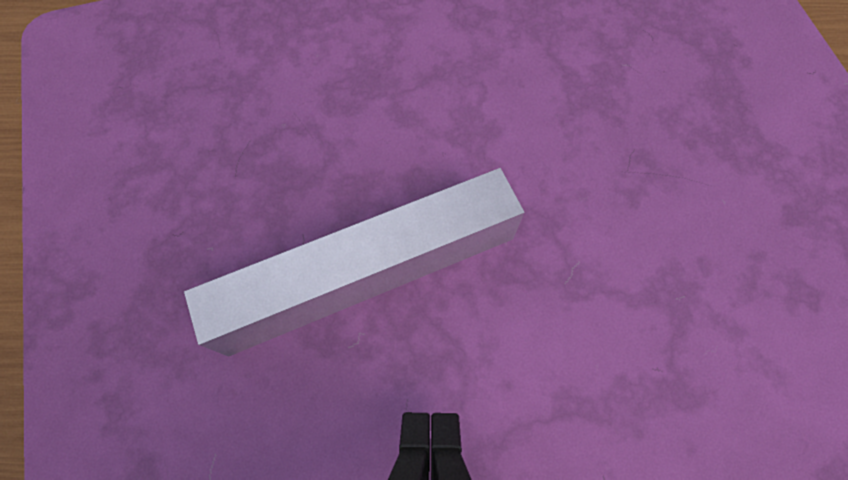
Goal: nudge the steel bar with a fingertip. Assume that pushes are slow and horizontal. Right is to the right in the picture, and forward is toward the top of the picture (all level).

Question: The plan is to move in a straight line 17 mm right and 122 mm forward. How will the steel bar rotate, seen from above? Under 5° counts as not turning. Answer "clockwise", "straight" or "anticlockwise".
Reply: anticlockwise

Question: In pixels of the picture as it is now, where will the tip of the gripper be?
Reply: (469, 124)

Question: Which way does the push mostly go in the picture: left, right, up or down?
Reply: up

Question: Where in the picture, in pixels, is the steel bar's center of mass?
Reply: (363, 263)
